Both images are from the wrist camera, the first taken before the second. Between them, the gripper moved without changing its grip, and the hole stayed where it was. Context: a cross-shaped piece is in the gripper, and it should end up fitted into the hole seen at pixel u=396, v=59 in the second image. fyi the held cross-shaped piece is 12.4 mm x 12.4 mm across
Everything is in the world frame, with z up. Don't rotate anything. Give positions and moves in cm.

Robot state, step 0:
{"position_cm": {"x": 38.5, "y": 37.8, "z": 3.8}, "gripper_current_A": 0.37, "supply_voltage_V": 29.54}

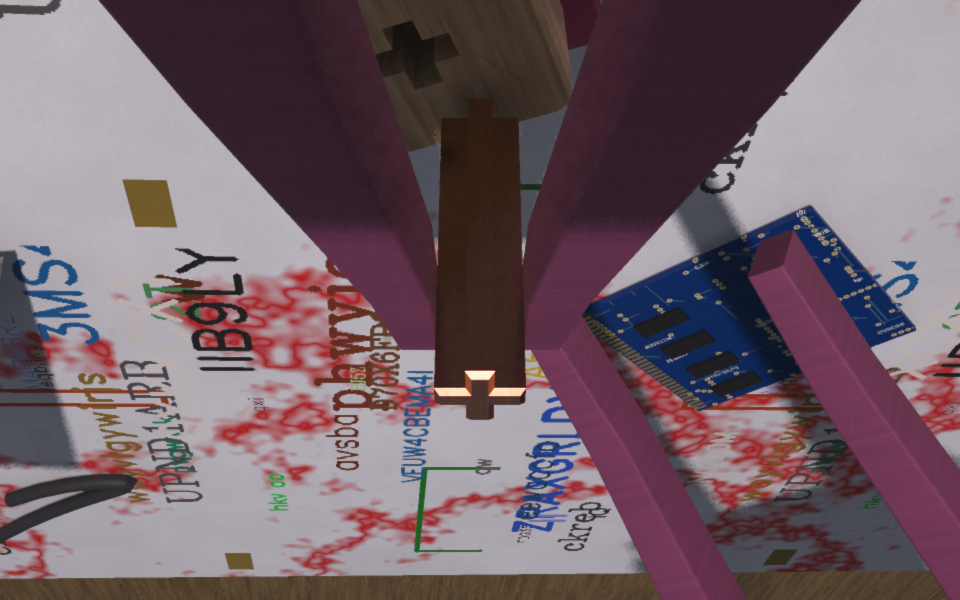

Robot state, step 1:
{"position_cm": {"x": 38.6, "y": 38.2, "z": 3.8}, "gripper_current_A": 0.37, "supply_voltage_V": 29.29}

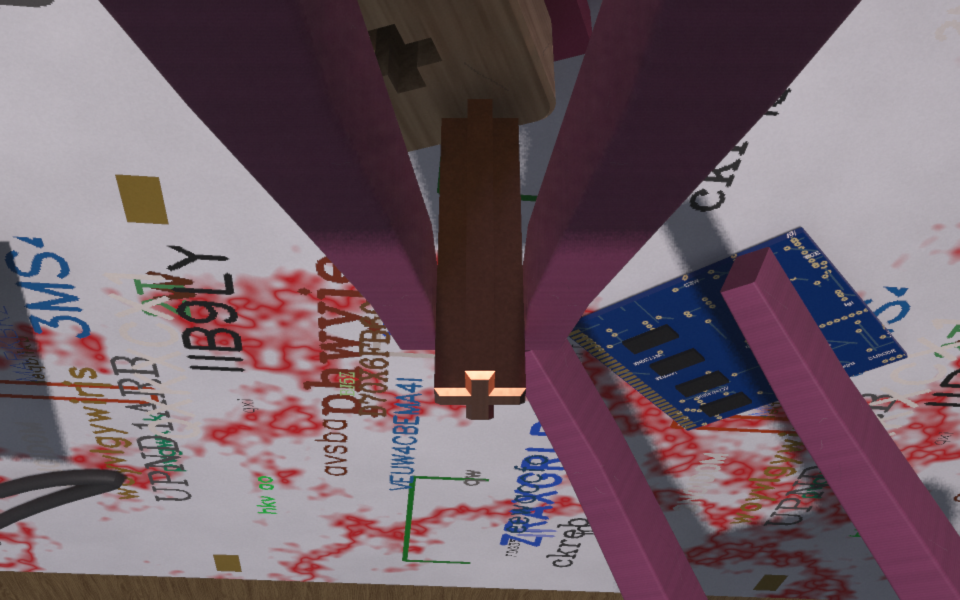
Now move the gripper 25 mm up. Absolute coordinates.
{"x": 38.6, "y": 38.2, "z": 6.3}

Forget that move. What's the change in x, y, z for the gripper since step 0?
{"x": 0.1, "y": 0.4, "z": 0.0}
